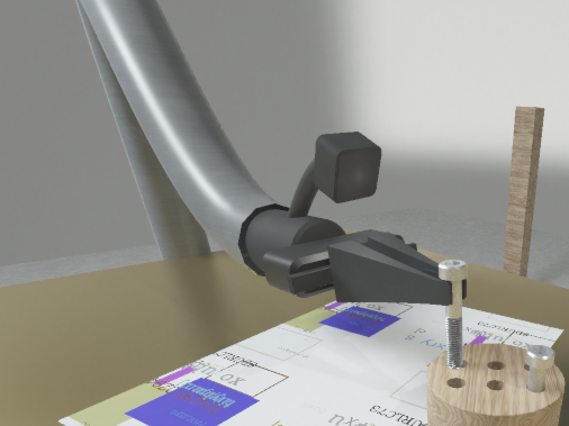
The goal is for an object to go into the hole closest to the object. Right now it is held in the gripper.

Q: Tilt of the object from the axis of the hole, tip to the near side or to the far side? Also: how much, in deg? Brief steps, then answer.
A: Tip at [455, 365]
50 mm back along its center line: [453, 301]
If it were straight, that would be at [456, 301]
The difference has a component of 0.1 px to the far side
At about 0.54 px/mm, that's 0.1 / 0.54 = 0.2 mm
Its upper end leans asin(0.2 / 50) = 0° that way
=> 0°
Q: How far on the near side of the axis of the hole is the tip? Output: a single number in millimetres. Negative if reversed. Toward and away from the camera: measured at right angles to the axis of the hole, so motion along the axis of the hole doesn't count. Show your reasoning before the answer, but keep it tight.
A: Tip at [455, 365], hole at [459, 363]
Gap along the axis ≈ 0.4 mm
Pushed straight in, it lands at [455, 365]
Its miss has a component of 2.6 px to the near side
Scale that way ≈ 0.67 px/mm
Offset = 2.6 / 0.67 = 3.9 mm
=> 3.9
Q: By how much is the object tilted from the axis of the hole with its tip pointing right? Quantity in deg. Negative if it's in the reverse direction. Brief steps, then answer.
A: Tip at [455, 365]
50 mm back along its center line: [453, 301]
If it were straight, that would be at [456, 301]
The difference has a component of 3.0 px left
At about 1.49 px/mm, that's 3.0 / 1.49 = 2.0 mm
Its upper end leans asin(2.0 / 50) = 2° that way, so its tip points right
=> 2
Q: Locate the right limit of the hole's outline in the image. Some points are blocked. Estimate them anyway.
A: [468, 363]
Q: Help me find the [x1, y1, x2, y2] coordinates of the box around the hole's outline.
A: [450, 359, 468, 367]
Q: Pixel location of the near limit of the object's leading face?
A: [455, 369]
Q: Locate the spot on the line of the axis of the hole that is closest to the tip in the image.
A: [459, 362]
